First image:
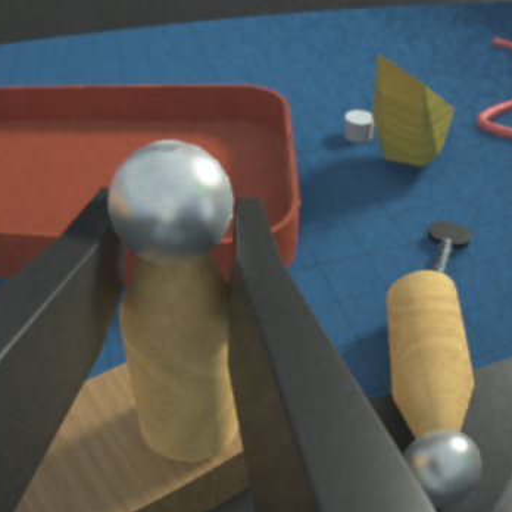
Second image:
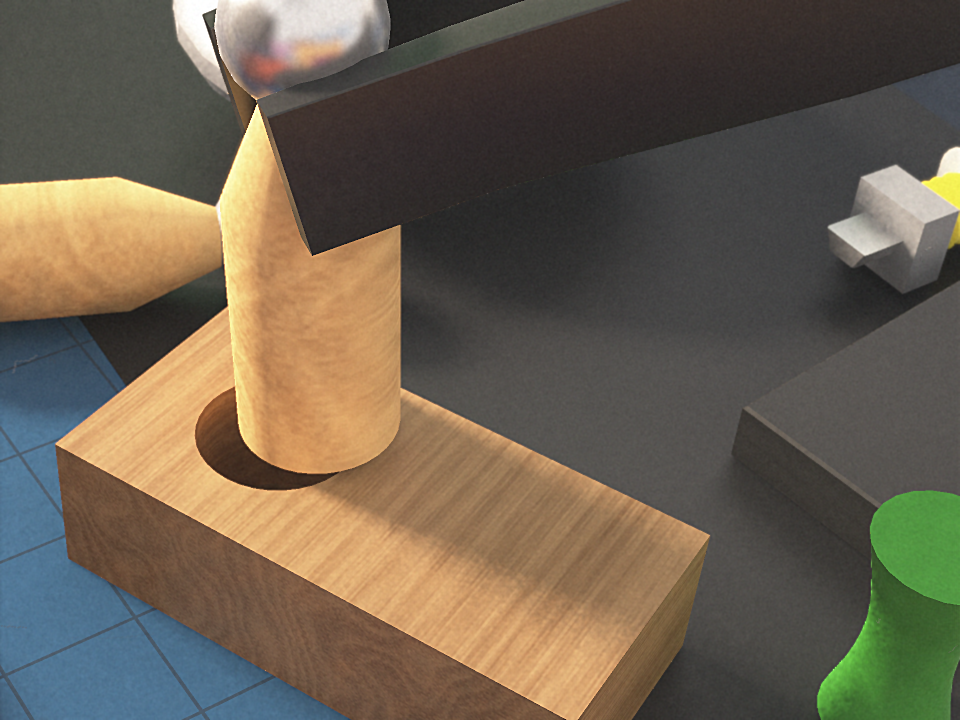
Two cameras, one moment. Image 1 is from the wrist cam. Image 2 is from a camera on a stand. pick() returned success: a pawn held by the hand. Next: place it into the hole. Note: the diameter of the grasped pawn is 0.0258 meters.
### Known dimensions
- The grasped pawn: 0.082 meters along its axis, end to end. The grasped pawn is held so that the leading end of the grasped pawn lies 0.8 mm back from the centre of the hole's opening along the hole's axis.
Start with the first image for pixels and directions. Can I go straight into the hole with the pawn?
No. Swing the pawn's top 2.7 degrees to the near side, pivoting on its leading end. Move the pawn 1.0 mm right and 6.9 mm to the far side. Then slide it straight in.
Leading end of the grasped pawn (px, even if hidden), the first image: [189, 422]
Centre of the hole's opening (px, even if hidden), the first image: [190, 402]
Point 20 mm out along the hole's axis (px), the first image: [185, 359]
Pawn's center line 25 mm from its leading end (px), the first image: [183, 363]
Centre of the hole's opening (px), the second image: [278, 432]
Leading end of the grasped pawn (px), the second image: [319, 419]
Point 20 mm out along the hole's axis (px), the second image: [278, 335]
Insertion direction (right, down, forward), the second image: [-0.08, 0.76, 0.64]
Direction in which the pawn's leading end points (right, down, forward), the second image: [-0.03, 0.76, 0.65]
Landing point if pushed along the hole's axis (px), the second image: [319, 423]
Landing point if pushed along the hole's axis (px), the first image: [189, 423]
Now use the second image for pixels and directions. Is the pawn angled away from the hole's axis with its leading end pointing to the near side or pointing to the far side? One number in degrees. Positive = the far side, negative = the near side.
0.1
